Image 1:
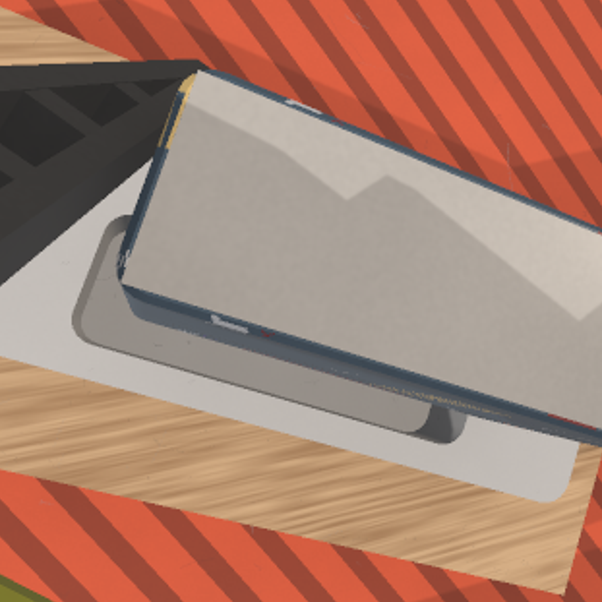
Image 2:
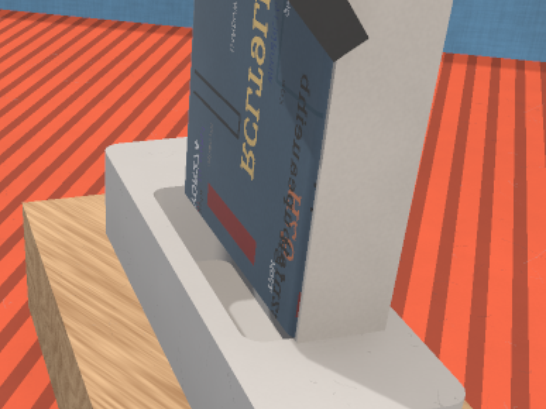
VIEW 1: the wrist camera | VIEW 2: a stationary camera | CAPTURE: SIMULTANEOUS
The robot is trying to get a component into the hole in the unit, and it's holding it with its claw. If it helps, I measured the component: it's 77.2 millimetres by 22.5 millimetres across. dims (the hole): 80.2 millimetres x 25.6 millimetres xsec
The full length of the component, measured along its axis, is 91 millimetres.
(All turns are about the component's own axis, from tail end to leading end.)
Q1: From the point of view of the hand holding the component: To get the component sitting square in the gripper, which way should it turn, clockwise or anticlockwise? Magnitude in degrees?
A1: 18° clockwise
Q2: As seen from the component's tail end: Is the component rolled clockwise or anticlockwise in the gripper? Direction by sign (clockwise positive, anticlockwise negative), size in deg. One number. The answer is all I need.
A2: -18
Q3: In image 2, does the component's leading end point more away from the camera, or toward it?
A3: Away
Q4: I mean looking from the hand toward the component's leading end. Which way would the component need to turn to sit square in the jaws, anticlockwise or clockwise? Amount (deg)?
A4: 18° clockwise
